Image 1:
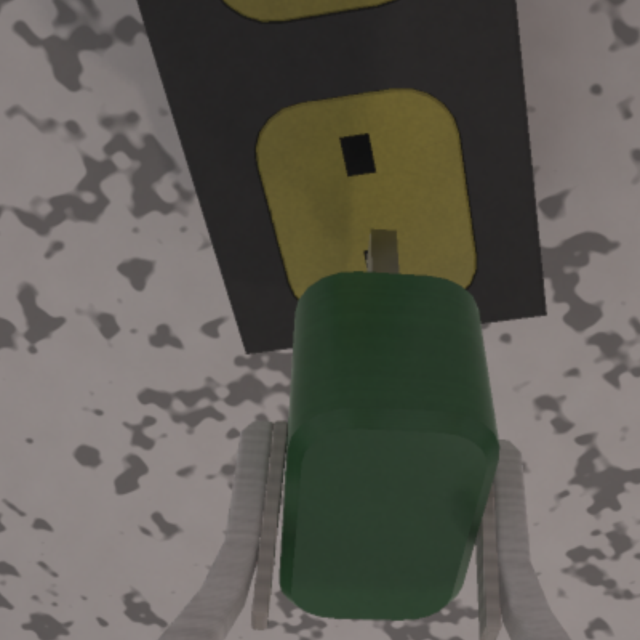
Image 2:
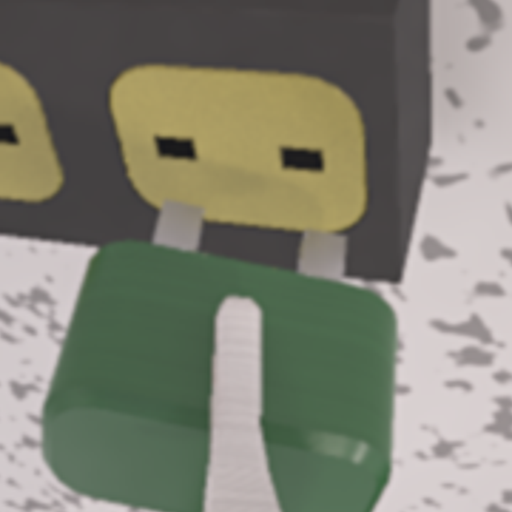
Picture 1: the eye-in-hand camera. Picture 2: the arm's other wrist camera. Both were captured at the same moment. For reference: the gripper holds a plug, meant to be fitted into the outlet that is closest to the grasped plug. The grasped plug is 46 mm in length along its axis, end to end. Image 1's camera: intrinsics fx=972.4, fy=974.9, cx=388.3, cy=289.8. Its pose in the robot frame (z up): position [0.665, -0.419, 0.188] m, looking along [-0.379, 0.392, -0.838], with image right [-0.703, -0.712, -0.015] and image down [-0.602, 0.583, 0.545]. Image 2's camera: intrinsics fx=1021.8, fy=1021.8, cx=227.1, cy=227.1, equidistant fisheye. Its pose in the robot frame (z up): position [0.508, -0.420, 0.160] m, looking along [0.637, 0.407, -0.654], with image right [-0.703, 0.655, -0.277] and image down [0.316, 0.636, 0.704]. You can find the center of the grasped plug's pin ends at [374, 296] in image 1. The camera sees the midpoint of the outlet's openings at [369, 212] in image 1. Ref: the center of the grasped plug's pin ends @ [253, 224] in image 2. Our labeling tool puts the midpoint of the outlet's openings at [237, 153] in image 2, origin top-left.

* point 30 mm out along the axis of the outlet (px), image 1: [363, 310]
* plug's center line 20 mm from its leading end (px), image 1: [377, 386]
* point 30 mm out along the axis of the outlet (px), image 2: [182, 287]
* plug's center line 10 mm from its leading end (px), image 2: [245, 271]
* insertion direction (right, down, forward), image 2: [0.28, -0.70, 0.65]
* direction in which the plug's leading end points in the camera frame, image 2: [0.14, -0.69, 0.71]
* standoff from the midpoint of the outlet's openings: 15.7 mm
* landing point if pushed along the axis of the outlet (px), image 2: [278, 157]
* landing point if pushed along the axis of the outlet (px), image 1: [376, 247]

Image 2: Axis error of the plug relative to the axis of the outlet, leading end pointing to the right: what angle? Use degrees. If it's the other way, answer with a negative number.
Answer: -7

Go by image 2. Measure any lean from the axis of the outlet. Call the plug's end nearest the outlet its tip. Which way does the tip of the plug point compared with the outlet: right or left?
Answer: Left

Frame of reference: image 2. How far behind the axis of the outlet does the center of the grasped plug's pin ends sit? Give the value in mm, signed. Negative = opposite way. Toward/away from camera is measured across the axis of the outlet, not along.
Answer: -2.7

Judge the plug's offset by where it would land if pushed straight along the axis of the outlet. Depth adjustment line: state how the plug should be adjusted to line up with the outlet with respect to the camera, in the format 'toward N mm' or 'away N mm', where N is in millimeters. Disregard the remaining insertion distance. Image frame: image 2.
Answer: away 2.7 mm

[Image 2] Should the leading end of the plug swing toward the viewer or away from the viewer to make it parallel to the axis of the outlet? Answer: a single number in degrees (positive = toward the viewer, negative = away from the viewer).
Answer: +5

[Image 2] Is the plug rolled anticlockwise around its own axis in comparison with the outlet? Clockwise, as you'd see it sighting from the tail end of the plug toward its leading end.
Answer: no
